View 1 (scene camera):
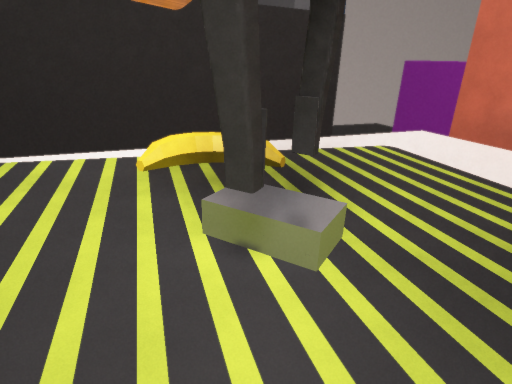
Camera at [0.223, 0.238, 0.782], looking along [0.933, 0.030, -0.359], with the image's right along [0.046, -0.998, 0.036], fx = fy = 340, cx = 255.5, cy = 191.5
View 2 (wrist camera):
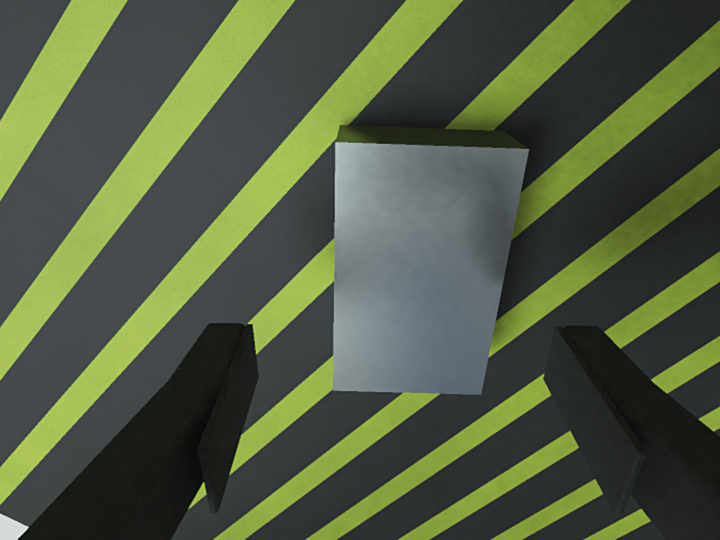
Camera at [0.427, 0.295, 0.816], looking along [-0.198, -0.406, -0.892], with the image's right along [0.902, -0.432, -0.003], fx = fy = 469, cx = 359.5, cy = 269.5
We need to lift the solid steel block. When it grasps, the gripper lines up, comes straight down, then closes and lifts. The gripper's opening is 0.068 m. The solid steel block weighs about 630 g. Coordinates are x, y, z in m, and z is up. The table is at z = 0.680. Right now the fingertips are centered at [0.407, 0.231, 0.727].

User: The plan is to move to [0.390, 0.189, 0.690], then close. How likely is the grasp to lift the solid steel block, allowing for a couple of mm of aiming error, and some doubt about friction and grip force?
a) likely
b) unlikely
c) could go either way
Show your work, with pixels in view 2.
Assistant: Open fingertips: [300, 391] and [496, 392]
Their height above the table: 0.010 m
Way in: clear.
Between the pads: nothing. They close 0.003 m to the side of it.
Answer: b
